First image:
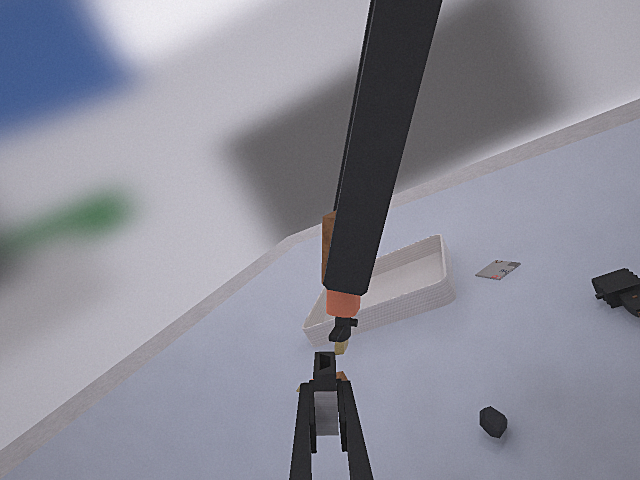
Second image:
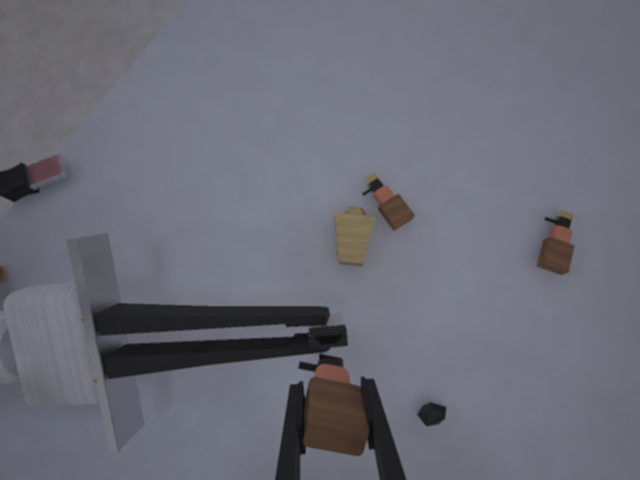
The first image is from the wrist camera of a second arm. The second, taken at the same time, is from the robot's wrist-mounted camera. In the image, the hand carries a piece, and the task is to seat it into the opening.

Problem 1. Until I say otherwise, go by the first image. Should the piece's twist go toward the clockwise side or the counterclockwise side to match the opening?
counterclockwise

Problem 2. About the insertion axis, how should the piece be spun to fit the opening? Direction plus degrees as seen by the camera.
CCW 16°

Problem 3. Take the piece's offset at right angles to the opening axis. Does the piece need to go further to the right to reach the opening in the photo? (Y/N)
N

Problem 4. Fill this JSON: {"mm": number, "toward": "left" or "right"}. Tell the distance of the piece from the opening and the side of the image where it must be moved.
{"mm": 6.7, "toward": "left"}

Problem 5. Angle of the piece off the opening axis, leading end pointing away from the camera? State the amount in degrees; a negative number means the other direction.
3

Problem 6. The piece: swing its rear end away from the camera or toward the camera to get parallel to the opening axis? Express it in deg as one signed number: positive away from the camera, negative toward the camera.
3
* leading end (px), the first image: (342, 349)
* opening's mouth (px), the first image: (324, 361)
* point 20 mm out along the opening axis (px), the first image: (322, 309)
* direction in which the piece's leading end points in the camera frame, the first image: [-0.01, 0.98, 0.20]
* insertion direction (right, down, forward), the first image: [0.05, 0.99, 0.15]
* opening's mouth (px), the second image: (328, 339)
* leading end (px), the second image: (330, 358)
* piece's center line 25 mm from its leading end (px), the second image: (332, 390)
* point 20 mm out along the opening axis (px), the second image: (333, 359)
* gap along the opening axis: 4.5 mm
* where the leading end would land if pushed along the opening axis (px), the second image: (329, 353)
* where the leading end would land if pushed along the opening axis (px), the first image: (342, 361)
